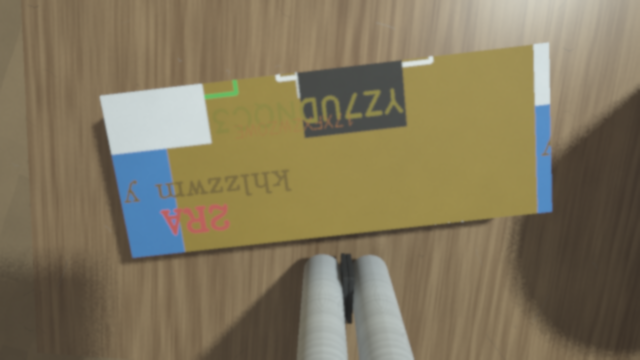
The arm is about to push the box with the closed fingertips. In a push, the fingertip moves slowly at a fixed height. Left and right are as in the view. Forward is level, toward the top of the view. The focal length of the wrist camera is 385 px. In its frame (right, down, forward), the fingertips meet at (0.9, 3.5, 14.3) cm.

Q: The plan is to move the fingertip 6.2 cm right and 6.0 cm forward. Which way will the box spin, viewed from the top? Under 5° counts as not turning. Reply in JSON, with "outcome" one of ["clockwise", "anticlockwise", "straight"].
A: {"outcome": "anticlockwise"}

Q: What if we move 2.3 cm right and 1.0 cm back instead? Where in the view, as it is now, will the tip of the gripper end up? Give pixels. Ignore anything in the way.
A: (405, 300)
